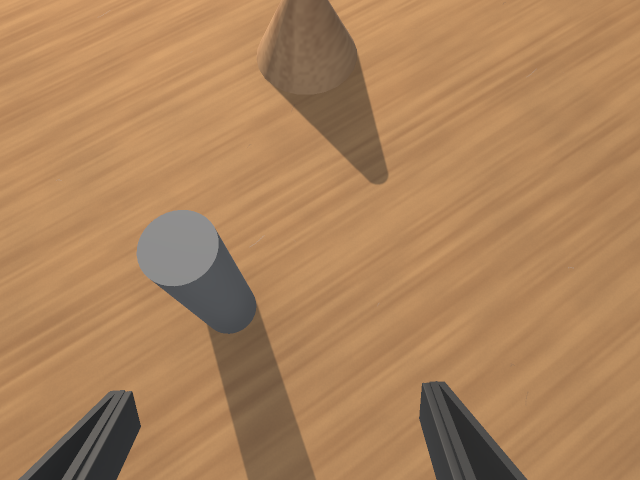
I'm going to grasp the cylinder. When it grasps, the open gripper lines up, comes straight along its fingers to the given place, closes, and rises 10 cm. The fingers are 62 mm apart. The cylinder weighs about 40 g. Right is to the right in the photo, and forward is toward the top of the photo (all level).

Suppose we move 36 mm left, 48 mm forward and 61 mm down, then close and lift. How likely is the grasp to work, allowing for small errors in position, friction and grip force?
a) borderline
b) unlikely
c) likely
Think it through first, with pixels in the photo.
Open fingertips: (124, 277) and (284, 273)
Their height above the table: 51 mm
Way in: clear.
The fingers overlap it by 24 mm from their tips.
Width at the pads: 25 mm
Once gripped, the pads press on it head-on.
Weight: about 40 g
Center of mass: (209, 283)
The pads can hold that.
Answer: c
